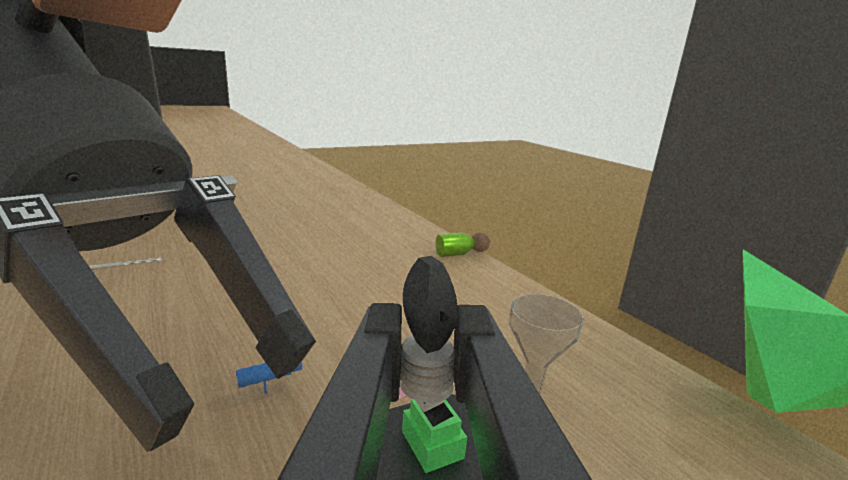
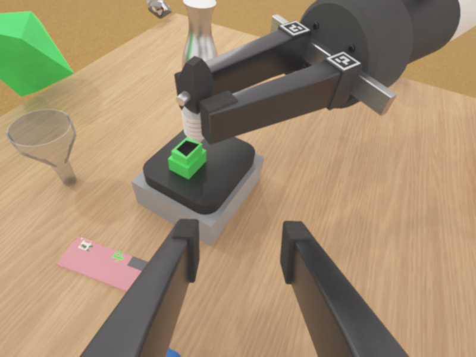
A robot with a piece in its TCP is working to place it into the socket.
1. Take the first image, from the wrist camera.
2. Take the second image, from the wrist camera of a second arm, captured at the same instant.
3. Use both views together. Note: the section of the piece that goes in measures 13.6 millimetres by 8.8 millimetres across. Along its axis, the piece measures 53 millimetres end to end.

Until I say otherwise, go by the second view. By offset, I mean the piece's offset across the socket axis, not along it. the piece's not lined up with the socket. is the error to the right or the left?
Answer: to the right

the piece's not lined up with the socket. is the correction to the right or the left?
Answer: to the left

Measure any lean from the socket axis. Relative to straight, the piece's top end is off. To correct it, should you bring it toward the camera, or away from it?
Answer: away

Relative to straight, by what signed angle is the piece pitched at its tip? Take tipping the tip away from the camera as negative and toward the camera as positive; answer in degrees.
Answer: -4°

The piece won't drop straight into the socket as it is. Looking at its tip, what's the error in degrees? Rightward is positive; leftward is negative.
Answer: +3°
